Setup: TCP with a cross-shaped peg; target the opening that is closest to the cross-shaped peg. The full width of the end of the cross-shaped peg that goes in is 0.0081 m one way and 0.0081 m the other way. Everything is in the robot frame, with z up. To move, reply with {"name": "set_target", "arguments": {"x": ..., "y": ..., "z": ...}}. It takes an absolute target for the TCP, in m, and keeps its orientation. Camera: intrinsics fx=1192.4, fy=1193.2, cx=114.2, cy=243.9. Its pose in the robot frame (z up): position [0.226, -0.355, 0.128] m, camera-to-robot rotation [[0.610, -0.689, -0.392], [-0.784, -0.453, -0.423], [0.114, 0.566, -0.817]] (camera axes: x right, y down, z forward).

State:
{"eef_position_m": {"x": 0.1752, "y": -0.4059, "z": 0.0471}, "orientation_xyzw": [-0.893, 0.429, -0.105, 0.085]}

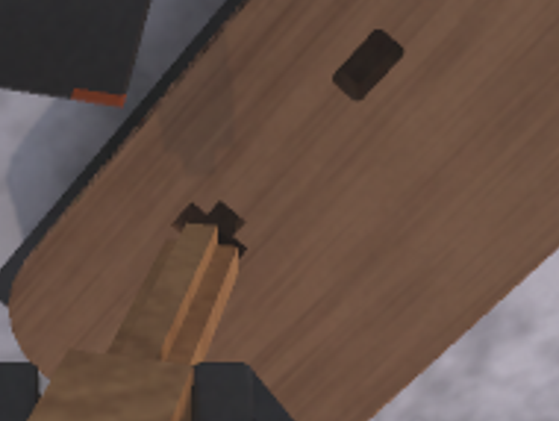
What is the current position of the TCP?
{"x": 0.1752, "y": -0.4059, "z": 0.0471}
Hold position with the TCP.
{"name": "set_target", "arguments": {"x": 0.1752, "y": -0.4059, "z": 0.0471}}
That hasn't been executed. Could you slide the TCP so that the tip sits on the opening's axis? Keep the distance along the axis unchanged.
{"name": "set_target", "arguments": {"x": 0.1752, "y": -0.4059, "z": 0.0471}}
